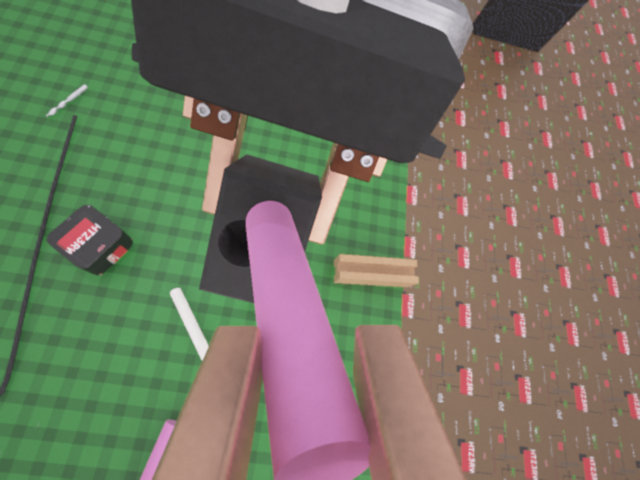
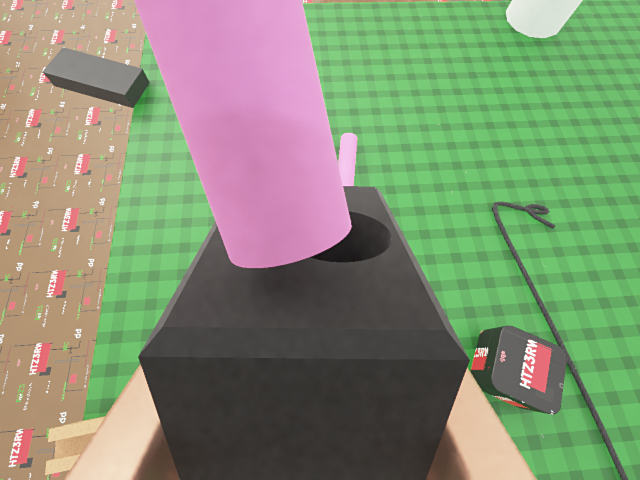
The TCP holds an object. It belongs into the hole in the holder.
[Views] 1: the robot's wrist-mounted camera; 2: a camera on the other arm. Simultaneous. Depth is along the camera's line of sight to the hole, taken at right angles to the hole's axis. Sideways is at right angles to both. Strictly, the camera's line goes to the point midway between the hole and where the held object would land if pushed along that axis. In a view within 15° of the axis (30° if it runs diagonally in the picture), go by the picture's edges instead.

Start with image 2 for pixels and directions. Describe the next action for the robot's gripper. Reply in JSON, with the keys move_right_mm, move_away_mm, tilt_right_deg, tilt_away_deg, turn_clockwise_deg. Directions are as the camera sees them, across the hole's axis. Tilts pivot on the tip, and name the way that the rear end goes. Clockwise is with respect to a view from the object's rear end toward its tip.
{"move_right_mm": 7.3, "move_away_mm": 14.7, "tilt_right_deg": 16, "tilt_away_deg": -8, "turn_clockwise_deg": 0}
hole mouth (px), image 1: [243, 244]
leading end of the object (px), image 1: [269, 221]
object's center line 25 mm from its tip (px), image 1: [278, 262]
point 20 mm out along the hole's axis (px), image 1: [232, 265]
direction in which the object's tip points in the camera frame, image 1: [-0.22, -0.53, 0.82]
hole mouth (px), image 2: [336, 232]
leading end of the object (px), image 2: [290, 237]
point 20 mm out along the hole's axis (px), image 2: [343, 119]
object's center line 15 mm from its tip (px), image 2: [257, 125]
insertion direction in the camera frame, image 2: [-0.02, 0.88, 0.48]
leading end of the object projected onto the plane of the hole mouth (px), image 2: [290, 278]
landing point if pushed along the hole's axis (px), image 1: [271, 216]
